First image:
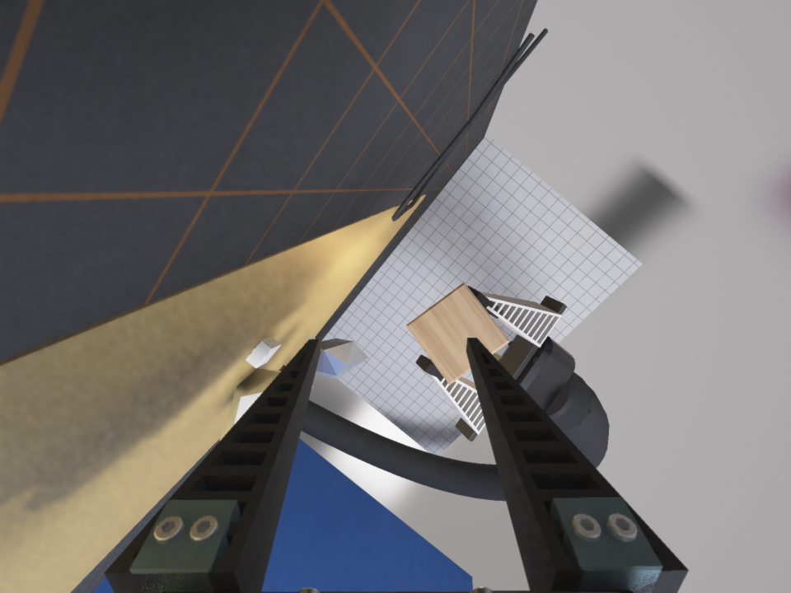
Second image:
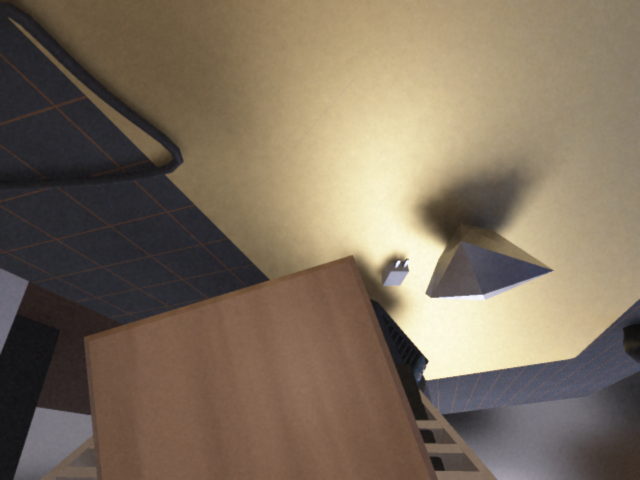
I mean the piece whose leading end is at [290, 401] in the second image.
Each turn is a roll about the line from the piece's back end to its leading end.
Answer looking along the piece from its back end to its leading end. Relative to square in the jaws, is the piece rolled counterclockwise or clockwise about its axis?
counterclockwise
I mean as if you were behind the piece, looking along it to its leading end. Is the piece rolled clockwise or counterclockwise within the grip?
counterclockwise
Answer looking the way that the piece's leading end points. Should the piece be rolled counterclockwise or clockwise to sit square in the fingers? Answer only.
clockwise
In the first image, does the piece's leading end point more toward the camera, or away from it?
toward
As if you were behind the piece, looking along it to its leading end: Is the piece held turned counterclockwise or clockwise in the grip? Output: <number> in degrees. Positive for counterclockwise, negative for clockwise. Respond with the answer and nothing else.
19
